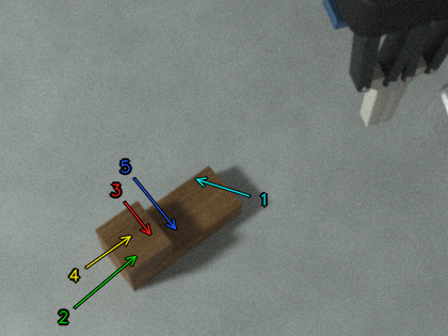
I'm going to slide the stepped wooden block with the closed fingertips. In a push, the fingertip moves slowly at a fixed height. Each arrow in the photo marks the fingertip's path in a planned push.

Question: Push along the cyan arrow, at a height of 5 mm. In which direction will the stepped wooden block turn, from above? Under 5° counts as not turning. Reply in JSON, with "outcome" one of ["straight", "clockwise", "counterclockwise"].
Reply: {"outcome": "counterclockwise"}

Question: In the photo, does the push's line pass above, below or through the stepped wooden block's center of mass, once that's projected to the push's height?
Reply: Above it

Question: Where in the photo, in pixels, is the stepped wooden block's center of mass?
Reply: [161, 231]

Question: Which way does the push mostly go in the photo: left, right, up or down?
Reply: left

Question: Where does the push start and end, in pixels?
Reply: From [249, 196] to [197, 179]
